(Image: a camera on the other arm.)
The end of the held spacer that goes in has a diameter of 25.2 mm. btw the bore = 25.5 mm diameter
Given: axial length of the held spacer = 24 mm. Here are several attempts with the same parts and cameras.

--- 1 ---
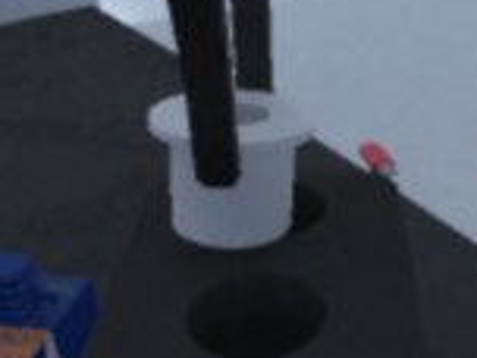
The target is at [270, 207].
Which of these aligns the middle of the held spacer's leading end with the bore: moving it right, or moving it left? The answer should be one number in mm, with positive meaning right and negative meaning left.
8.7
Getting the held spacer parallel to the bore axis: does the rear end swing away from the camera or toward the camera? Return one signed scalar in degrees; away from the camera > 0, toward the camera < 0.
-3.8
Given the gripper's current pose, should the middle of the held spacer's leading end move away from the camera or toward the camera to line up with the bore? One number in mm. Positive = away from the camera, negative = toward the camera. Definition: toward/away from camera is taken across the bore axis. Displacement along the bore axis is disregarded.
7.6
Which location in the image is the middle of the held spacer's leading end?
[231, 219]
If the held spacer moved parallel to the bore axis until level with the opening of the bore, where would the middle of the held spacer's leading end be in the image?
[232, 228]
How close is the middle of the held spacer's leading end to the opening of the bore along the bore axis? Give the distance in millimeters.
2.3 mm

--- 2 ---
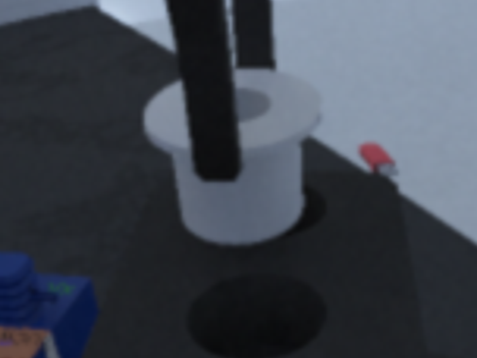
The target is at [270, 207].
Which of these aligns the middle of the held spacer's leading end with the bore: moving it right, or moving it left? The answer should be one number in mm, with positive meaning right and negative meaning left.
6.1
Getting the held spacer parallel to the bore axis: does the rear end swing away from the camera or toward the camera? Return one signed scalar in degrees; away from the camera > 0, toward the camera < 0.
5.7
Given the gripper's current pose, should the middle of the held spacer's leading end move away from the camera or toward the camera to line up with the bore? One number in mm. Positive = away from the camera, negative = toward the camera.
9.8
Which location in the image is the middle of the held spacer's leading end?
[241, 206]
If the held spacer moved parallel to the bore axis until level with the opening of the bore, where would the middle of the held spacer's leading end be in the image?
[244, 232]
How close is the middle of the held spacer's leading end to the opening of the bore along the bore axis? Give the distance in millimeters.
6.4 mm

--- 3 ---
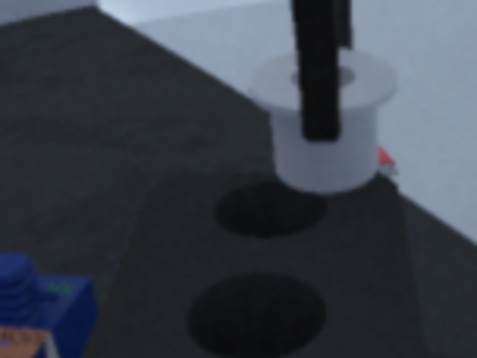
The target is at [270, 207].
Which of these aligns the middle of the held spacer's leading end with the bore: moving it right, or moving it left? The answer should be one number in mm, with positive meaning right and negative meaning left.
-13.7
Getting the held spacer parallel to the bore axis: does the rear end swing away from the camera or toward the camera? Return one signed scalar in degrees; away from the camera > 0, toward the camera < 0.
5.5
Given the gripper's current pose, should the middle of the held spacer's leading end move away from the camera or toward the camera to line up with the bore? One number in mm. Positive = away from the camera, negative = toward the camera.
-18.0
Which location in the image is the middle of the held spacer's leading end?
[327, 164]
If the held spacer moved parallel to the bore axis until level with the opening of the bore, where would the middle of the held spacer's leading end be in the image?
[327, 169]
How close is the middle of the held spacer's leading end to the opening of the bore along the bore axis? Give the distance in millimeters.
1.4 mm

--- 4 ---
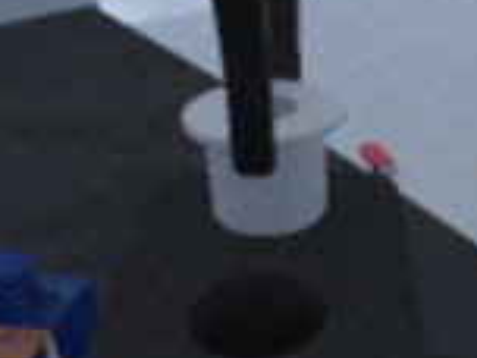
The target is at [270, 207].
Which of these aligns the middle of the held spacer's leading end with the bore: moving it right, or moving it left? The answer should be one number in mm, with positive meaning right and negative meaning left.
0.0
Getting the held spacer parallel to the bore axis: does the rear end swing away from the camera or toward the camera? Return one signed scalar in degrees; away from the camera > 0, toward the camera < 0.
0.0
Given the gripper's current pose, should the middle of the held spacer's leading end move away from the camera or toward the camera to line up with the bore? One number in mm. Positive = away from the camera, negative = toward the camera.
0.0
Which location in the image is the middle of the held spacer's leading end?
[270, 206]
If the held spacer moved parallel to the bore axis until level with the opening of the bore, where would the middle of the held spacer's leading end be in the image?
[270, 207]
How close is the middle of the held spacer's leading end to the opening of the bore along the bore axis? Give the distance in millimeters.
0.5 mm
